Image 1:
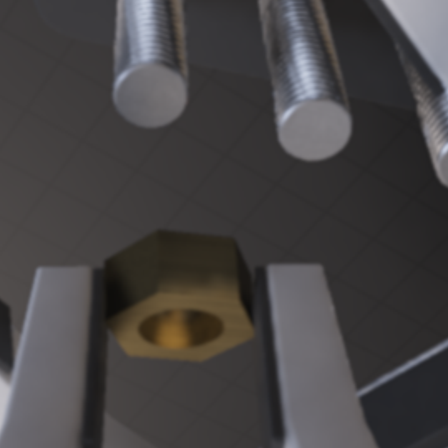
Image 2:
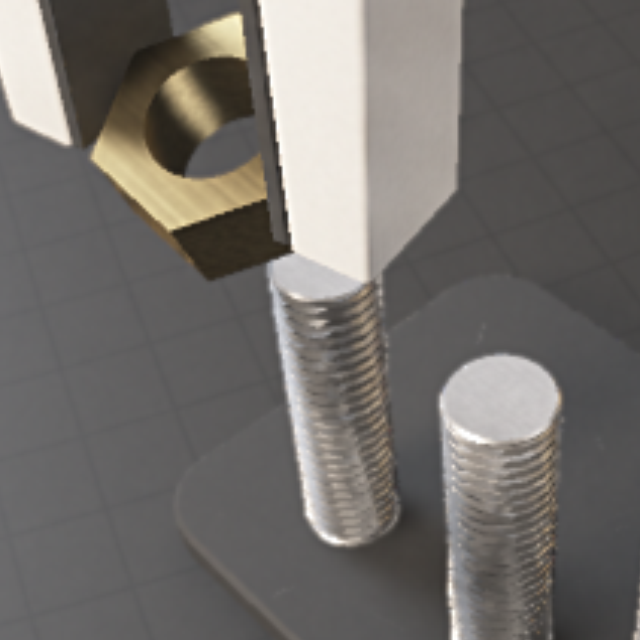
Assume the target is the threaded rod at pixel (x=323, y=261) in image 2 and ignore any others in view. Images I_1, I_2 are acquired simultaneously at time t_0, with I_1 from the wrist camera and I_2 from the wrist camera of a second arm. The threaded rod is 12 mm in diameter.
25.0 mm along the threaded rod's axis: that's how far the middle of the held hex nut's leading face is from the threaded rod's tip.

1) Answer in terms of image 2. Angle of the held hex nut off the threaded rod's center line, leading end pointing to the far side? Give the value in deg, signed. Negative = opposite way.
+16
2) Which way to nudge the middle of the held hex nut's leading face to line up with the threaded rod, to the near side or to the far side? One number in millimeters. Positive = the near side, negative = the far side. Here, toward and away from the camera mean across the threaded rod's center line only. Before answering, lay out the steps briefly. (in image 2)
Image 2: leading end at (248, 174), threaded rod at (323, 261)
Image 1: leading end at (178, 266), threaded rod at (150, 97)
Let g be the gap along the axis, d the offset away from image 2's camera, and s the offset to the right in image 2
s ≈ -6.1 mm
In image 2 it looks 8.7 mm out along the axis: 0.71 g + 0.71 d + 0.02 s = 8.7
In image 1 it looks 24.2 mm out along the axis: 0.51 g - 0.62 d - 0.59 s = 24.2
Solving: g = 25.0 mm, d = -12.6 mm
So: -12.6
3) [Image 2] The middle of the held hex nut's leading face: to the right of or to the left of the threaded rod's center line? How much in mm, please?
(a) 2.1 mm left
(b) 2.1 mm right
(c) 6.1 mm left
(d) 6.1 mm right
c
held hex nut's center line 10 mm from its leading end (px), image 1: (181, 327)
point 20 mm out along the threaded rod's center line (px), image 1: (150, 170)
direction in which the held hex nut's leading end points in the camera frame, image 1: [-0.03, -0.86, 0.50]
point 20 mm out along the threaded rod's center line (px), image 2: (306, 119)
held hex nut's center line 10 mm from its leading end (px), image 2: (211, 117)
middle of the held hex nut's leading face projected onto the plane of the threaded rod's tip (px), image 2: (277, 355)
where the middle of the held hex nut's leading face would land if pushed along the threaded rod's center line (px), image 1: (176, 168)
